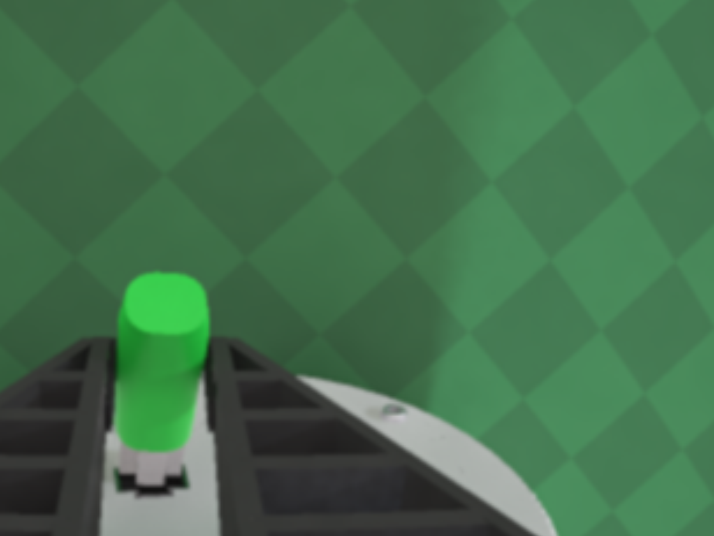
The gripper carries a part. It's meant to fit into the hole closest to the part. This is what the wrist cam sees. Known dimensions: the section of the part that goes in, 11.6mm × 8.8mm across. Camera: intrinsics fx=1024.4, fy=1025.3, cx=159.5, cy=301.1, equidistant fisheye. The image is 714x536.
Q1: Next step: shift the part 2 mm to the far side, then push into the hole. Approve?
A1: No. That move goes the wrong way. Swing the part's tail end 3° left and 33° to the far side, pivoting on its tip. Twist it 6° counterclockwise, as seen from its tail end. Shift the part 2 mm to the near side. Then guide it straight in.

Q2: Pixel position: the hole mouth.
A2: [151, 478]

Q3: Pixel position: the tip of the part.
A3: [150, 458]

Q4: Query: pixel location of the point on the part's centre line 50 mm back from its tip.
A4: [165, 311]

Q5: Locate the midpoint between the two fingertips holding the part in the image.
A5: [159, 351]

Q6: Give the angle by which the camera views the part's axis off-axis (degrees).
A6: 26°

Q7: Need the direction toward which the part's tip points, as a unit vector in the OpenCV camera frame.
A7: [-0.05, 0.57, 0.82]

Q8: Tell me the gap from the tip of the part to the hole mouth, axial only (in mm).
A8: 3 mm

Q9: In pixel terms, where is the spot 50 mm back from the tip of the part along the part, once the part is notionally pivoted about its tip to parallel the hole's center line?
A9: [148, 206]

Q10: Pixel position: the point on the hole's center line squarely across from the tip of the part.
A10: [151, 464]

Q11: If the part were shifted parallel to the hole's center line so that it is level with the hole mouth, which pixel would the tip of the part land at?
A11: [150, 472]
